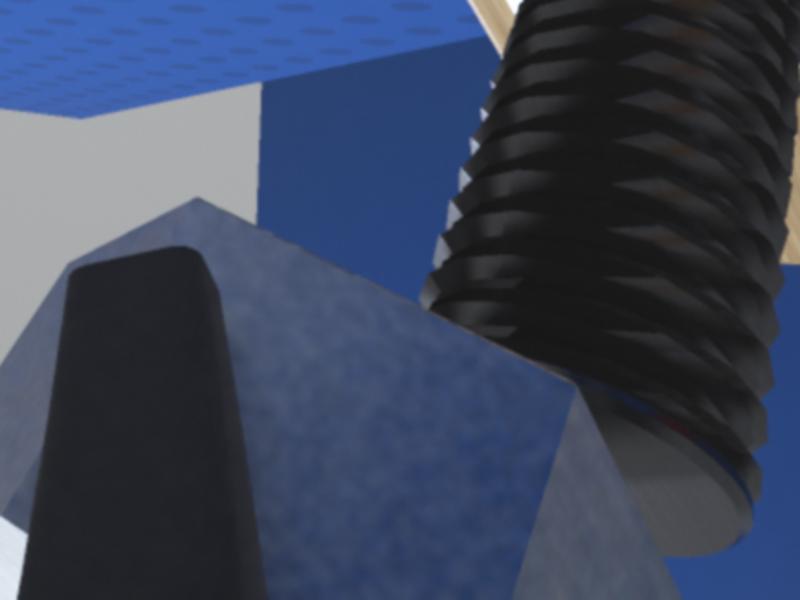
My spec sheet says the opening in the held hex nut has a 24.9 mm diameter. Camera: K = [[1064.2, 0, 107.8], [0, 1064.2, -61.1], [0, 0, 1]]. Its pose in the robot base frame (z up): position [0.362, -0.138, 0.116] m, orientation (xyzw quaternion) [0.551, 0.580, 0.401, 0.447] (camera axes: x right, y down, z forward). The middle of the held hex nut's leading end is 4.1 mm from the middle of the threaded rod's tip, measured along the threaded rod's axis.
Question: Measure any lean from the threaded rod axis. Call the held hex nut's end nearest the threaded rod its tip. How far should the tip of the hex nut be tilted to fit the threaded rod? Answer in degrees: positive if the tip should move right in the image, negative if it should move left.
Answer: -4°
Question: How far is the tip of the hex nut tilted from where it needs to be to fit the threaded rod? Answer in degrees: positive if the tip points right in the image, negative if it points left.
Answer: +4°
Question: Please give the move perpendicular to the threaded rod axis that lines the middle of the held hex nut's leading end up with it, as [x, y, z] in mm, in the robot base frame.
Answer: [-0.5, 13.4, 6.1]
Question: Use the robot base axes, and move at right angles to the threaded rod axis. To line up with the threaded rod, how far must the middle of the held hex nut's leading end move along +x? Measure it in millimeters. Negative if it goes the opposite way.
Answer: -1
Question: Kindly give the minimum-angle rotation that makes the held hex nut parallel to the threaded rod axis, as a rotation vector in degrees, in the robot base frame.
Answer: [-4, 0, -2]
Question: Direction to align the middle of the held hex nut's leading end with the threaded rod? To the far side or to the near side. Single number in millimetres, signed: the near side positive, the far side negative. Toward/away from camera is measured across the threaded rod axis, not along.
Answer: -4
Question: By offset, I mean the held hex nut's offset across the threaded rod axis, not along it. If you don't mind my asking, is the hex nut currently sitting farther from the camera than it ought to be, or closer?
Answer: closer
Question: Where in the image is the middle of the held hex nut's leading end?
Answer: x=340, y=408
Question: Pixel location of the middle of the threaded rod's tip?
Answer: x=556, y=466
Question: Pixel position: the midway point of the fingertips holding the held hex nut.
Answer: x=256, y=488
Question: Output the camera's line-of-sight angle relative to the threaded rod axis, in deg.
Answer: 67
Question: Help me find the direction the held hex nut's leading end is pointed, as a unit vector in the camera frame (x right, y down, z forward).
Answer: [0.52, -0.64, 0.57]
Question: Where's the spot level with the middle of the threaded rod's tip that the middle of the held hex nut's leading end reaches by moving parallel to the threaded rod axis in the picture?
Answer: x=359, y=355
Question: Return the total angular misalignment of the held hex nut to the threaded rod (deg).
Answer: 4
